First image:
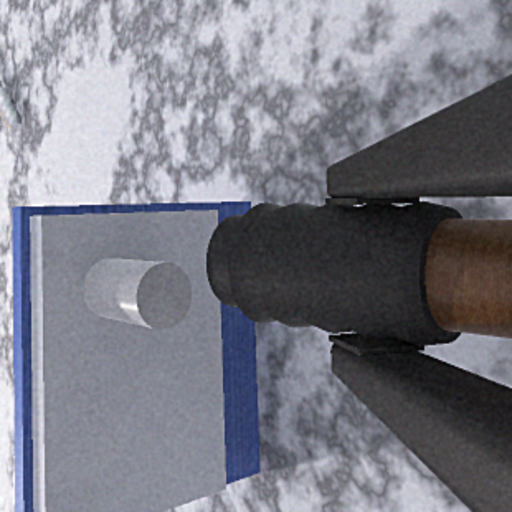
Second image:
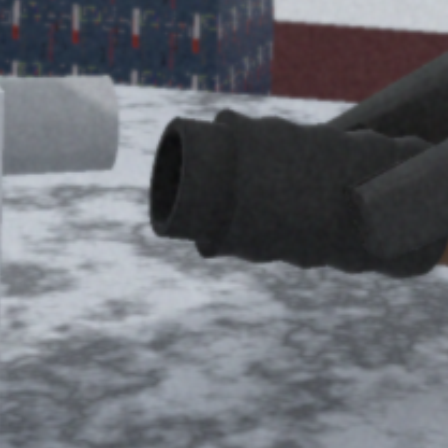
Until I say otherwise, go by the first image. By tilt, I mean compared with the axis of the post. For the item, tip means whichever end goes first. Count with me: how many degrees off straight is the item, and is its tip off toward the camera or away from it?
10 degrees, toward the camera.
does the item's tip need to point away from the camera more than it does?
yes
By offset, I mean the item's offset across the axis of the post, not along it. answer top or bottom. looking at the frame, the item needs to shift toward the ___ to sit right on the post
bottom
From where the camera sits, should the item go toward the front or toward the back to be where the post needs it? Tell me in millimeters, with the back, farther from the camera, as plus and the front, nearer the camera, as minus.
-10.3 mm
